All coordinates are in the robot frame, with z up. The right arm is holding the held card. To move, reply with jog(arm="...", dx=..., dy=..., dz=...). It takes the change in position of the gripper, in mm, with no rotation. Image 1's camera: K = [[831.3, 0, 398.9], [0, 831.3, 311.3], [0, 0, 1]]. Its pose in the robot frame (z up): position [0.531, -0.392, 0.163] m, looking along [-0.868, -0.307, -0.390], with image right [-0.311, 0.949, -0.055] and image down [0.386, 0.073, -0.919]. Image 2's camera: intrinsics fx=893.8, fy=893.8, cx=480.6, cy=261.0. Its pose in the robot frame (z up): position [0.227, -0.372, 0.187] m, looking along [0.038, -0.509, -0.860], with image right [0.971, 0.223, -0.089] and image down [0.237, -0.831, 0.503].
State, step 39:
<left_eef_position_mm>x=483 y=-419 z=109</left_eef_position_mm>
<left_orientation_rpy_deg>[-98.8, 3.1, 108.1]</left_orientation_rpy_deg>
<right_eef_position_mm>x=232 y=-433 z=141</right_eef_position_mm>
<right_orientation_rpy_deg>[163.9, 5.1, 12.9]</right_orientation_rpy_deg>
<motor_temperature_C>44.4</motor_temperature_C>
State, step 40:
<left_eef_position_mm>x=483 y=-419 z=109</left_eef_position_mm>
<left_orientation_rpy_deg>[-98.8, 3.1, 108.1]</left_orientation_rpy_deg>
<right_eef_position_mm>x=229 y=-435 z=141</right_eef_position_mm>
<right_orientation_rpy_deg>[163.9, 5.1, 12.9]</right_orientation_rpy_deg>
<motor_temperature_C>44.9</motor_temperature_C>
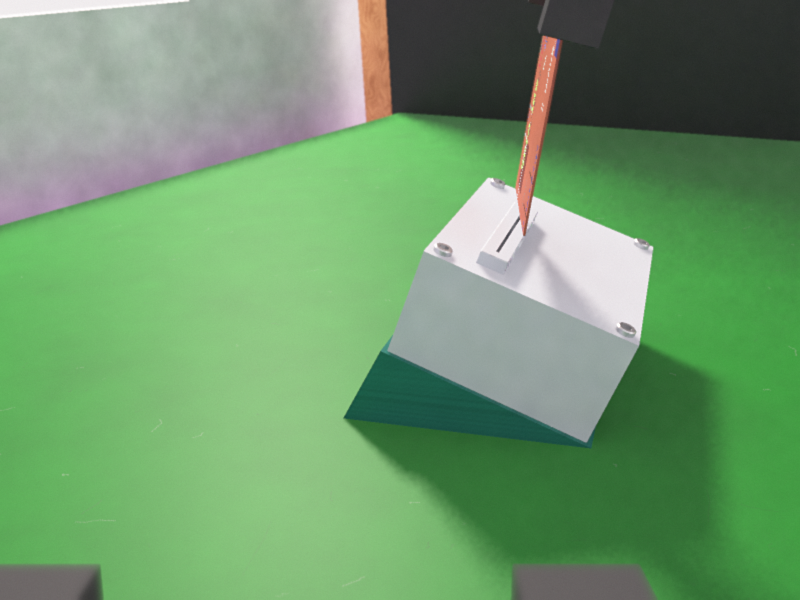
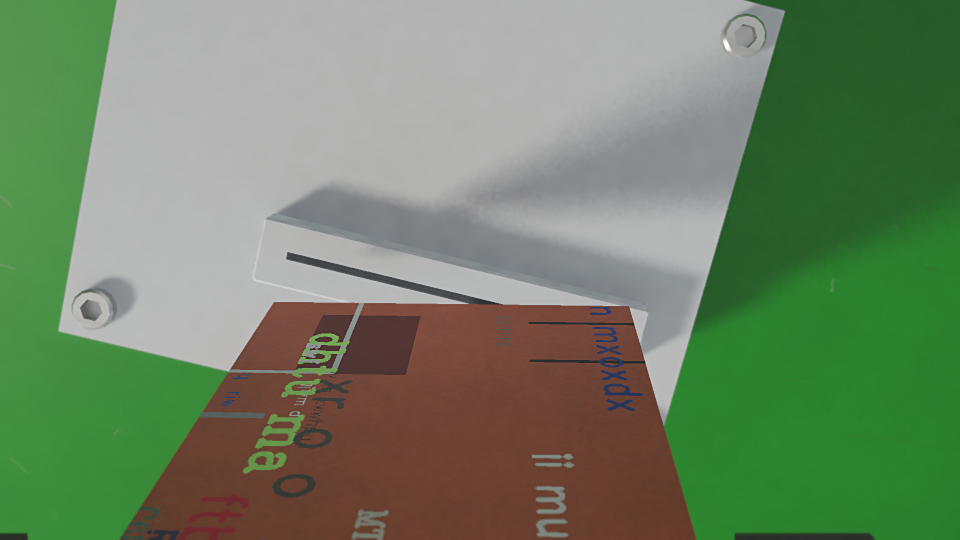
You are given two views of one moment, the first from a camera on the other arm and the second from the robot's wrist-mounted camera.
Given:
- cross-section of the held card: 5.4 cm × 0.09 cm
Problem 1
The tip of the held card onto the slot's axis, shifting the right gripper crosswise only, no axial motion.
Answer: jog(arm="right", dx=0, dy=0, dz=0)

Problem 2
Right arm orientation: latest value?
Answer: [163.9, 5.1, 12.9]
